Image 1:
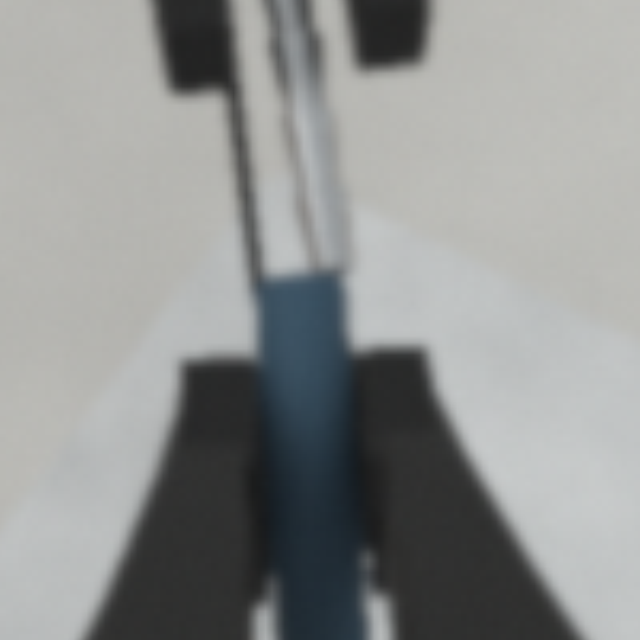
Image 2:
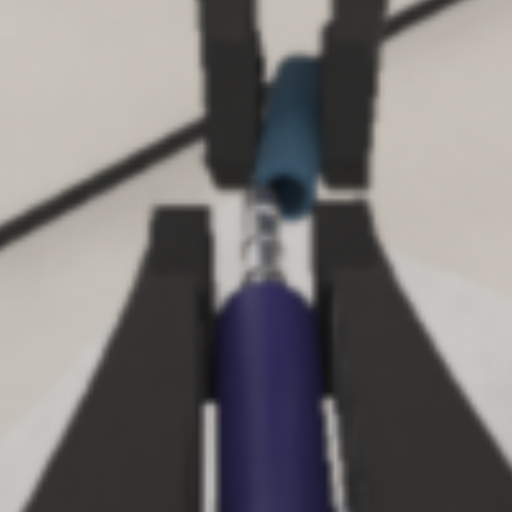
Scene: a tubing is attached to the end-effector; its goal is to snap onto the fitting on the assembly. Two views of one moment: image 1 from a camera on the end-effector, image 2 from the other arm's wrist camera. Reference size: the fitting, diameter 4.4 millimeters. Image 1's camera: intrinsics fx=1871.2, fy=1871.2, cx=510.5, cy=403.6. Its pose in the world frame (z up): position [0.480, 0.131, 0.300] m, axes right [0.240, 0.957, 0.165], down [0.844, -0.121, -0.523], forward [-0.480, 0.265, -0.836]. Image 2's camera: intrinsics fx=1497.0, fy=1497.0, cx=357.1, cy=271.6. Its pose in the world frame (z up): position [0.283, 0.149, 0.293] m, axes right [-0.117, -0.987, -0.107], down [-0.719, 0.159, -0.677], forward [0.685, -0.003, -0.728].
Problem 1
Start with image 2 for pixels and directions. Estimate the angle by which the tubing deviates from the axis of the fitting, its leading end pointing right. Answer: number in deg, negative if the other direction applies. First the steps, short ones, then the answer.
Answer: Leading end at x=284, y=195
30 mm back along its center line: x=298, y=96
If it were straight, that would be at x=275, y=92
The difference has a component of 22.3 px right
At about 7.99 px/mm, that's 22.3 / 7.99 = 2.8 mm
Its tail end leans asin(2.8 / 30) = 5° that way, so its leading end points left
=> -5
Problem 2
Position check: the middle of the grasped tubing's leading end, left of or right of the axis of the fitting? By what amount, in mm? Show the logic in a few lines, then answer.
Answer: Leading end at x=284, y=195, fitting at x=259, y=198
Gap along the axis ≈ 0.5 mm
Pushed straight on, it lands at x=284, y=197
Its miss has a component of 24.8 px right
Scale that way ≈ 9.34 px/mm
Offset = 24.8 / 9.34 = 2.7 mm
=> right, 2.7 mm
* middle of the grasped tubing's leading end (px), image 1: x=300, y=284
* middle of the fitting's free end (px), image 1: x=333, y=273
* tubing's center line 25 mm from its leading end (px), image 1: x=320, y=610
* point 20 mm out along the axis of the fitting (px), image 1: x=376, y=528
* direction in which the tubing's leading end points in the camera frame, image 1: [-0.08, -0.98, 0.19]
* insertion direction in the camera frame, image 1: [-0.18, -0.96, 0.20]
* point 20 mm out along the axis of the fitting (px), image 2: x=256, y=125
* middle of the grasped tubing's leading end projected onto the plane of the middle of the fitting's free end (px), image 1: x=299, y=278
